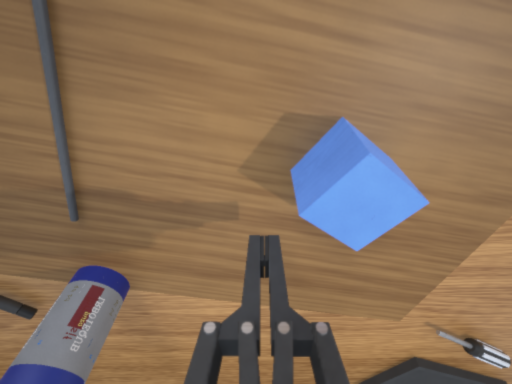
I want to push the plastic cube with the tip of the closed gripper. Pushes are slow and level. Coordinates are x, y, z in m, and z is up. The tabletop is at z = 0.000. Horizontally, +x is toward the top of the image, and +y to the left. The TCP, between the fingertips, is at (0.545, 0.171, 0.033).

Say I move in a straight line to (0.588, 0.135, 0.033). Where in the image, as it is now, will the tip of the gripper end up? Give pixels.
(337, 185)

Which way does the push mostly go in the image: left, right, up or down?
right

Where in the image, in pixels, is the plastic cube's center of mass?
(349, 184)

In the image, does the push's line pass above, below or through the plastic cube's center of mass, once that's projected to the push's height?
Above it

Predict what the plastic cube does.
It slides, and turns clockwise by about 40° (seen from above).
